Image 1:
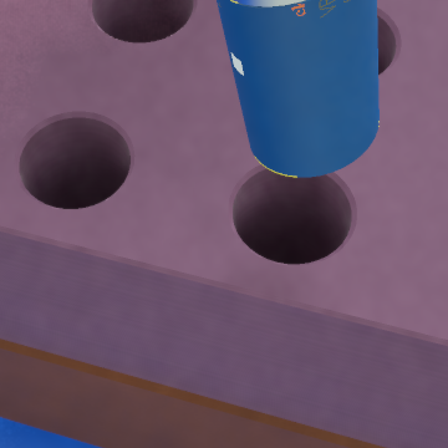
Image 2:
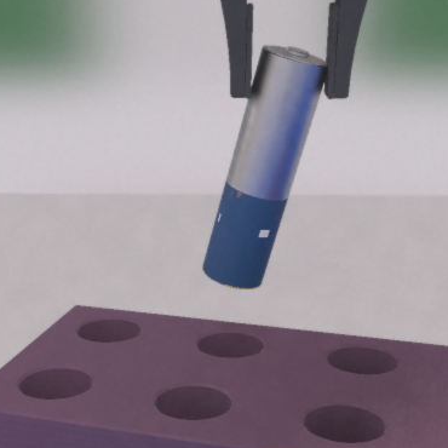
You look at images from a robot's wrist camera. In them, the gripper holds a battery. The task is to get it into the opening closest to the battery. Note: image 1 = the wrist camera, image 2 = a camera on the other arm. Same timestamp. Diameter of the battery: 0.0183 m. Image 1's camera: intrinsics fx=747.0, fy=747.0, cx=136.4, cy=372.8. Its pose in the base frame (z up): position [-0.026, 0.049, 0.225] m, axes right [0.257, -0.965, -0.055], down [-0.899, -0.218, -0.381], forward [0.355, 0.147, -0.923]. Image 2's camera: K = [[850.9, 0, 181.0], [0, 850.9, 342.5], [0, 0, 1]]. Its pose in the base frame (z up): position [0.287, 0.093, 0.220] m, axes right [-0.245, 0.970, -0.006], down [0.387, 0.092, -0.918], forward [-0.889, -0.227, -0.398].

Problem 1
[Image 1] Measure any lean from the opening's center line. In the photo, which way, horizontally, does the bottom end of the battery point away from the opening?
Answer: Right

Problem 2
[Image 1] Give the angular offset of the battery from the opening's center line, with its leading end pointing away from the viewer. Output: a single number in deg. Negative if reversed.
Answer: -1.3

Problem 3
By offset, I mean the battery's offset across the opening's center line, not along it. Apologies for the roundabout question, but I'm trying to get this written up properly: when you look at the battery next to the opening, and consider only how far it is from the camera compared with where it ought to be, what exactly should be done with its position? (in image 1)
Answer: Move it farther from the camera

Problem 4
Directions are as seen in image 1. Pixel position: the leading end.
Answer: [312, 129]

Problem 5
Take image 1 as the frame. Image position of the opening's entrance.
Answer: [292, 210]

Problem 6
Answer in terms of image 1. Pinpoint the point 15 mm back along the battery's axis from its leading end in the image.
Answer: [301, 43]

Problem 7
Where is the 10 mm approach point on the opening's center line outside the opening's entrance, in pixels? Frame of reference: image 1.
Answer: [300, 173]

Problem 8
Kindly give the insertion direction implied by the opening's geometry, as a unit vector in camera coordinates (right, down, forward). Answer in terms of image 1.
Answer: [0.06, 0.38, 0.92]

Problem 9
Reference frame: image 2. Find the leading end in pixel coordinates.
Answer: [231, 276]

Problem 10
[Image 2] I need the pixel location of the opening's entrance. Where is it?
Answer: [230, 343]

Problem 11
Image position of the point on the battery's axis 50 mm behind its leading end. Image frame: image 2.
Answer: [279, 110]

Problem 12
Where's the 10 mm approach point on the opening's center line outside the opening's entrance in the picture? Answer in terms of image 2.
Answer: [231, 312]

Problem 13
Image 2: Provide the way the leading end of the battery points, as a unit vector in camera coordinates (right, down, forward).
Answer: [-0.23, 0.85, 0.46]

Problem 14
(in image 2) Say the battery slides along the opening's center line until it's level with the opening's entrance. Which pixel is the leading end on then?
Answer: [230, 341]

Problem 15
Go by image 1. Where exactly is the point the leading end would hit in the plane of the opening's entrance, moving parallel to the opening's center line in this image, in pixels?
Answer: [292, 214]
